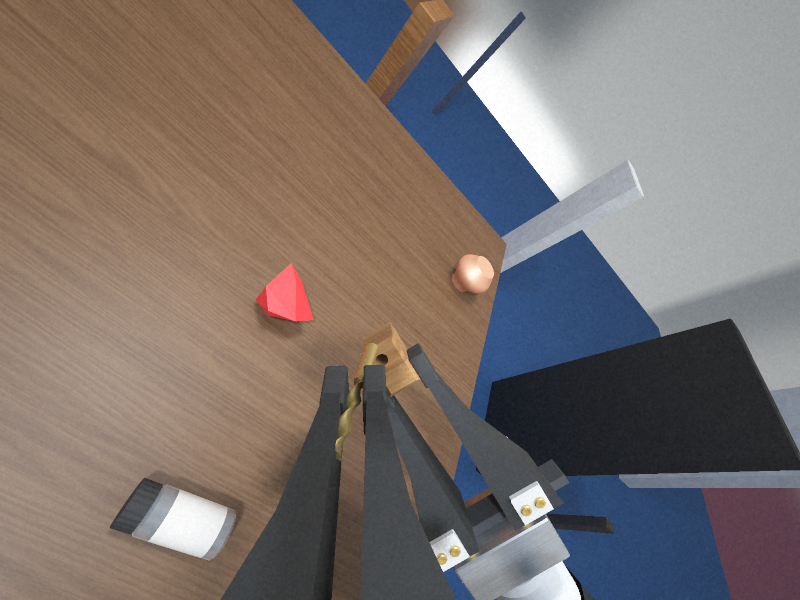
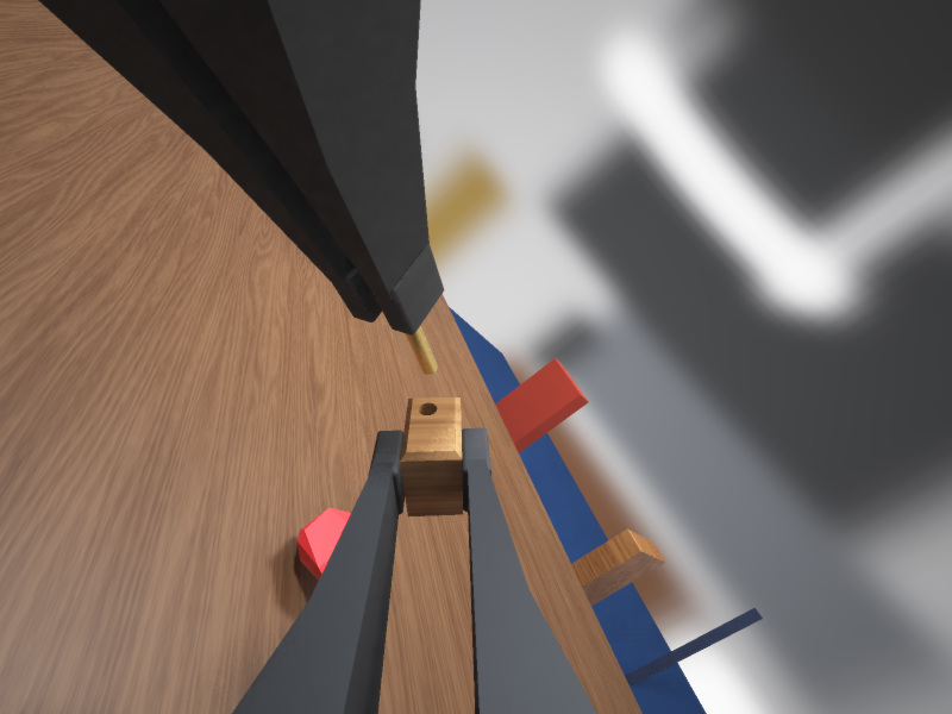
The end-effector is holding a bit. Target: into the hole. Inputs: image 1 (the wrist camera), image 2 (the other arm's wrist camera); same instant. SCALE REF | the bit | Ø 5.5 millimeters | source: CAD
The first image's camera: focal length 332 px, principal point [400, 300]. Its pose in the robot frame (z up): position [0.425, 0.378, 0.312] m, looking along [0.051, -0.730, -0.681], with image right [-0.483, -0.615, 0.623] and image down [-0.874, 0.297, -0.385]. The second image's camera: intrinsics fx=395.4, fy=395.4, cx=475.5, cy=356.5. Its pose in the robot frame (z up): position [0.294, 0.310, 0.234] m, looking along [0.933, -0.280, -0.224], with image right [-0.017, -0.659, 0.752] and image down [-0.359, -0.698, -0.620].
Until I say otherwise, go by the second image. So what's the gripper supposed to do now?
Swing the bit's back end 15.1° to the right and 4.1° away from the viewer, pivoting on its leading end. Shift the bit 1.9 mm to the left and 10.4 mm toward the viewer. Then push it straight in.
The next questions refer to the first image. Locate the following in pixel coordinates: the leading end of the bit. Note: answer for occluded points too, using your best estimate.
[372, 347]
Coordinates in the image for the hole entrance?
[381, 359]
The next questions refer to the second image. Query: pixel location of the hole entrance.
[427, 409]
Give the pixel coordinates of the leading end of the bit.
[430, 370]
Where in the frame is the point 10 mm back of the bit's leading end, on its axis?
[421, 348]
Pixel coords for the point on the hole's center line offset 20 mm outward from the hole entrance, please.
[423, 360]
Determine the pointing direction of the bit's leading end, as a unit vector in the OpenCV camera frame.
[0.24, 0.73, 0.64]
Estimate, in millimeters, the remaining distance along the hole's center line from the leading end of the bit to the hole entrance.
8.4 mm
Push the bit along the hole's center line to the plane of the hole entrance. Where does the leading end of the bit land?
[431, 389]
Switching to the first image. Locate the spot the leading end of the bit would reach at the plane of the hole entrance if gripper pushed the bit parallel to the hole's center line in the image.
[372, 341]
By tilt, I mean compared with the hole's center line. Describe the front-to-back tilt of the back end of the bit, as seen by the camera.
Leaning away from the camera
